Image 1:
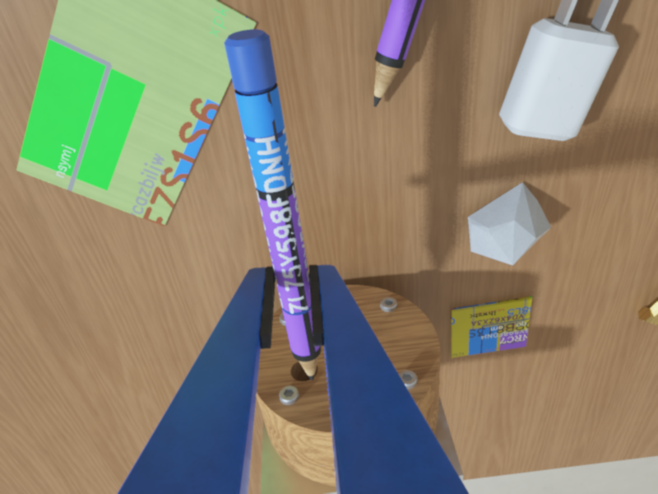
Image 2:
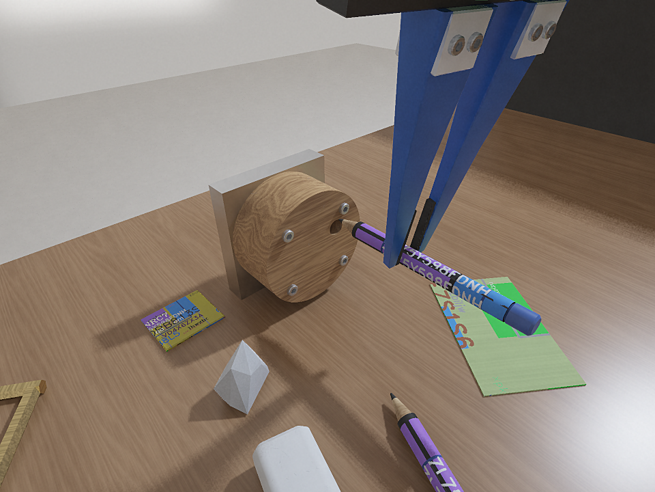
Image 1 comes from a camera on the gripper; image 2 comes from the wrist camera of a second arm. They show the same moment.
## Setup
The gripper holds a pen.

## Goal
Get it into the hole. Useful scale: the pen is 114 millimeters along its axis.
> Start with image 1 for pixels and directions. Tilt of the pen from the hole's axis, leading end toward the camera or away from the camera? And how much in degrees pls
1° away
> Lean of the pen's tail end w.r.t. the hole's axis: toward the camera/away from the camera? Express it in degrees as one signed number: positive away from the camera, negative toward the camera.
-1
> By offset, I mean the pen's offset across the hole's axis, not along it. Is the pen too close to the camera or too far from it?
Too close
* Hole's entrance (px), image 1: (304, 370)
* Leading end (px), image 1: (312, 379)
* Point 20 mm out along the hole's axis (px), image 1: (296, 331)
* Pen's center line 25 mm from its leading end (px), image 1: (302, 328)
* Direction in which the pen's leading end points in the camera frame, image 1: [0.10, 0.79, 0.60]
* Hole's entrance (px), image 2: (336, 227)
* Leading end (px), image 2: (339, 219)
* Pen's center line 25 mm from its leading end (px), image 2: (371, 237)
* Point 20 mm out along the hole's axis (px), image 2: (360, 241)
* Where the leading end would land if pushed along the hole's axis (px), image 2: (331, 215)
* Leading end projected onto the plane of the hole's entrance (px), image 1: (314, 390)
